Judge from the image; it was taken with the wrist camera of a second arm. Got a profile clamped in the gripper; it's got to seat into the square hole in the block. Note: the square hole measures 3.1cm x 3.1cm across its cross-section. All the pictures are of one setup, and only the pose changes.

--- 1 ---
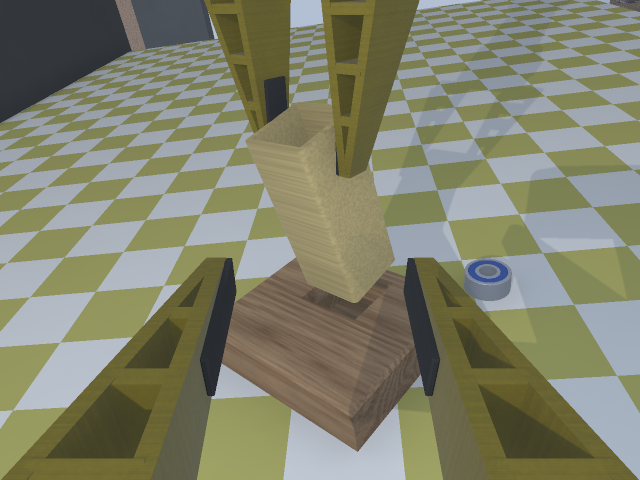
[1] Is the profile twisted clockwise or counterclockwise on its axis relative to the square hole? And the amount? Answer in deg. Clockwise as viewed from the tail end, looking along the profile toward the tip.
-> Clockwise, 2°
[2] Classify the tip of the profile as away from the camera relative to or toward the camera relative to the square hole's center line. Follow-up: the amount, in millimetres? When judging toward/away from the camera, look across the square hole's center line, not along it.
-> Toward, 6.2 mm
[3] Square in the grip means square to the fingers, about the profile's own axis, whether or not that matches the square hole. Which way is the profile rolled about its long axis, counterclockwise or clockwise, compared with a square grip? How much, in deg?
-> Clockwise, 3°
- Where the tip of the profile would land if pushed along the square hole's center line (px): (354, 297)
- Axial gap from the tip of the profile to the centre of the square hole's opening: 15.7 mm

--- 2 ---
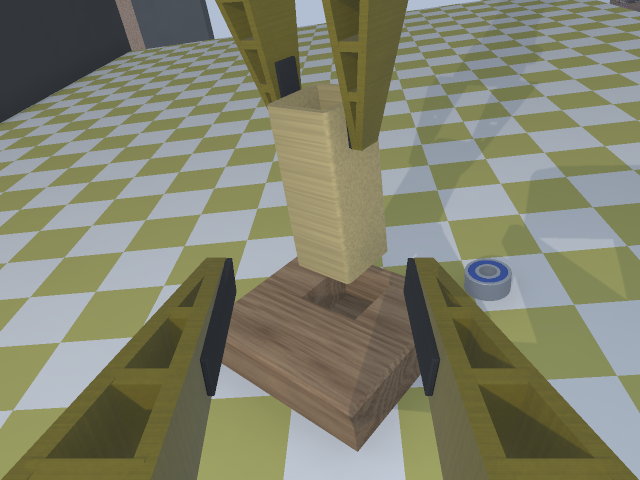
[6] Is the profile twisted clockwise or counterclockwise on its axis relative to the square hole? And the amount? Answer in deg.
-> 0°
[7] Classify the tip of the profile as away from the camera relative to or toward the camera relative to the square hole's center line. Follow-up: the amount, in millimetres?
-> 0.0 mm
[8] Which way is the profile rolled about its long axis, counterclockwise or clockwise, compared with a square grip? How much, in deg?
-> 0°
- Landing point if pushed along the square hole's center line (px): (347, 290)
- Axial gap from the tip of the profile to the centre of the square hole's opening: 19.1 mm

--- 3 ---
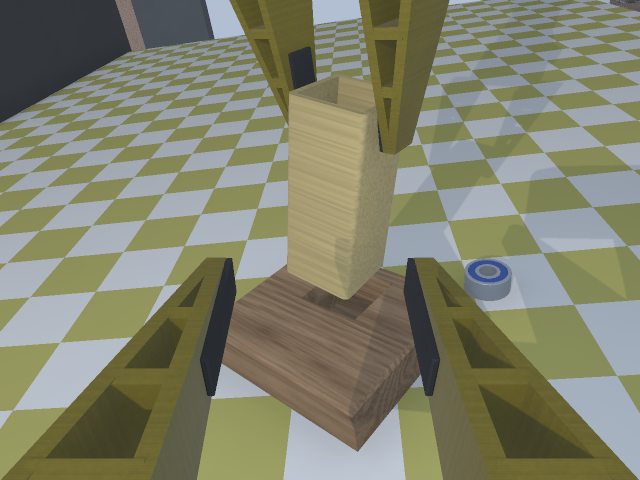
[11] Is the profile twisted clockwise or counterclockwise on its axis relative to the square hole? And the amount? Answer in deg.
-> Counterclockwise, 5°
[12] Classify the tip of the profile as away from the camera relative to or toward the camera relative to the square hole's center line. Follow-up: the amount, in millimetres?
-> Toward, 17.0 mm
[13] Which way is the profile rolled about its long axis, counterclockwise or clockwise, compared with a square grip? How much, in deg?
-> Counterclockwise, 6°
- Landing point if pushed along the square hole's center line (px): (342, 314)
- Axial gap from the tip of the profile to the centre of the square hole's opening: 26.2 mm

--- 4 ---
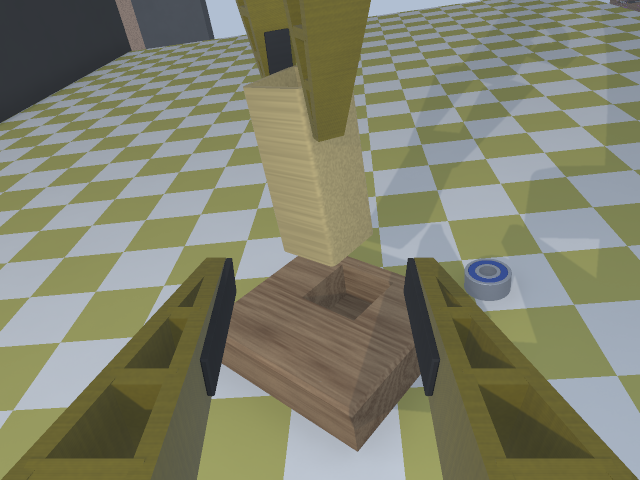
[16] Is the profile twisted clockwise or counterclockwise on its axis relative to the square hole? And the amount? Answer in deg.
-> Counterclockwise, 1°
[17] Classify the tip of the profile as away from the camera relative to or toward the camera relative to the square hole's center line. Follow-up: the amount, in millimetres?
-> Away, 2.2 mm
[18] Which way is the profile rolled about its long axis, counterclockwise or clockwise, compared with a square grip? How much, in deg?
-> Counterclockwise, 26°
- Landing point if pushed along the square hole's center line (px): (336, 289)
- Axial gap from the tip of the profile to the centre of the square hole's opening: 27.0 mm

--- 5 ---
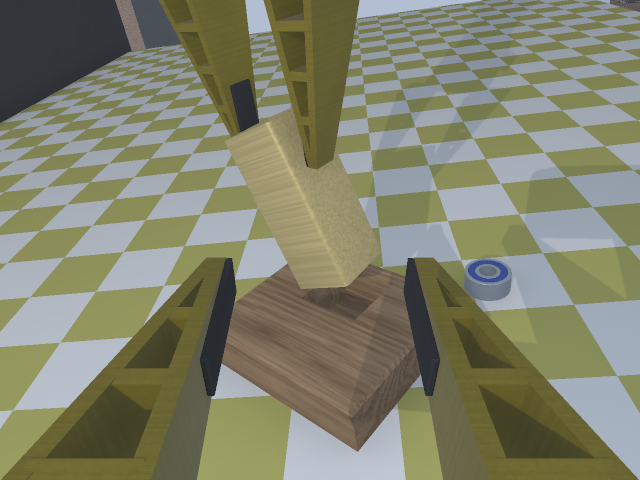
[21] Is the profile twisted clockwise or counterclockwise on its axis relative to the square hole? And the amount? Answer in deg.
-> Counterclockwise, 5°
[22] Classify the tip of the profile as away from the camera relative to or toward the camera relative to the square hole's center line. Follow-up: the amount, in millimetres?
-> Toward, 2.1 mm
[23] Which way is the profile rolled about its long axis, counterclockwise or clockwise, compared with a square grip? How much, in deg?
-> Counterclockwise, 5°
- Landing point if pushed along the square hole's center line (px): (344, 293)
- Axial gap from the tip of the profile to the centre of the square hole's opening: 14.0 mm

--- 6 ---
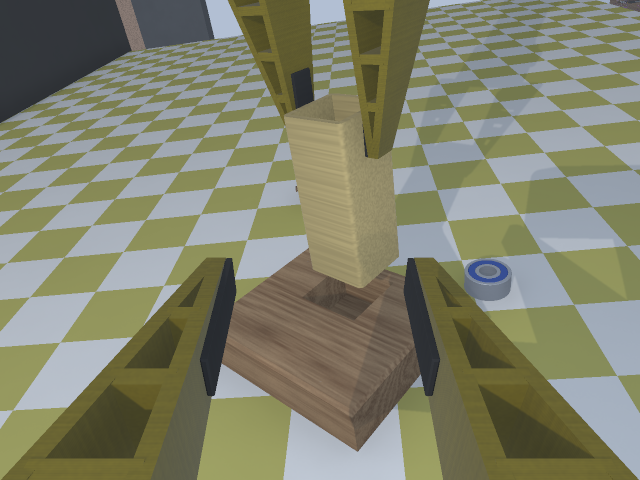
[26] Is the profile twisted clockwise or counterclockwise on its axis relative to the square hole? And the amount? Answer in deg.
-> Clockwise, 1°
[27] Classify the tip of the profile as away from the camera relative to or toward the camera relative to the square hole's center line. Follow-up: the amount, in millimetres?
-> Away, 3.6 mm
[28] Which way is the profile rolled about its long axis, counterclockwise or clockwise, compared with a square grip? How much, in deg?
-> Clockwise, 3°
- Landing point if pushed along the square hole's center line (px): (358, 284)
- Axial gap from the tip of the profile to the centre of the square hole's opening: 13.1 mm

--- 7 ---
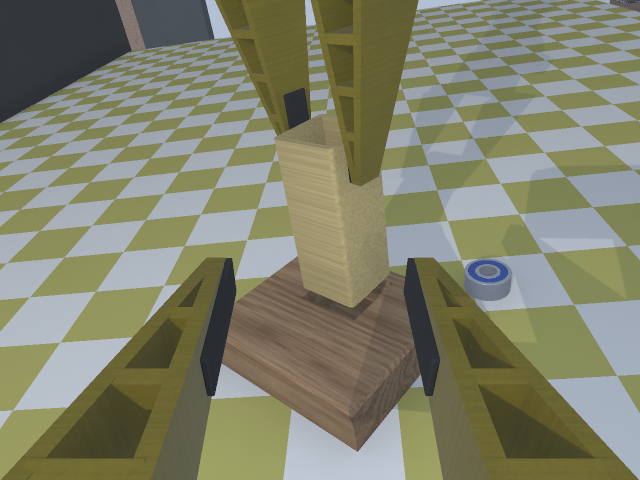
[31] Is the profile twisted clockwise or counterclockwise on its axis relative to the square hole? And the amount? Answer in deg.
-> 0°
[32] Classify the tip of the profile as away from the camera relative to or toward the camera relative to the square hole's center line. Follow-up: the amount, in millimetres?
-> Away, 0.3 mm
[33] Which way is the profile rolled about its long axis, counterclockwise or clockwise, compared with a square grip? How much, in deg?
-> Counterclockwise, 8°
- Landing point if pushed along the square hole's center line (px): (348, 289)
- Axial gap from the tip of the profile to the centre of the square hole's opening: 6.0 mm
